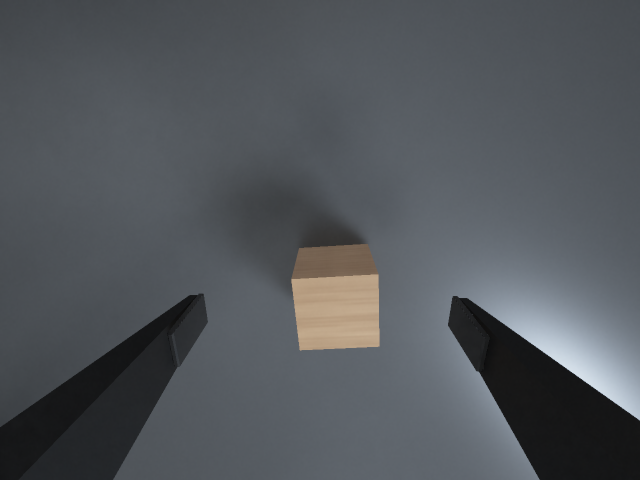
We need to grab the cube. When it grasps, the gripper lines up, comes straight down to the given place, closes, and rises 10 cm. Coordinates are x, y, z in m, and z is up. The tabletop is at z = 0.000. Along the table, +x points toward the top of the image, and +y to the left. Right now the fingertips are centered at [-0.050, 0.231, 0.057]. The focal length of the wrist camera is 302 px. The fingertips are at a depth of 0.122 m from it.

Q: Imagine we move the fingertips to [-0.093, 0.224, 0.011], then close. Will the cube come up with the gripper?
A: No.

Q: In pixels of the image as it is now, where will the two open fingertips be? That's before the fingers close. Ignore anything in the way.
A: [255, 328] and [421, 331]

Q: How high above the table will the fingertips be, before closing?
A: 0.011 m
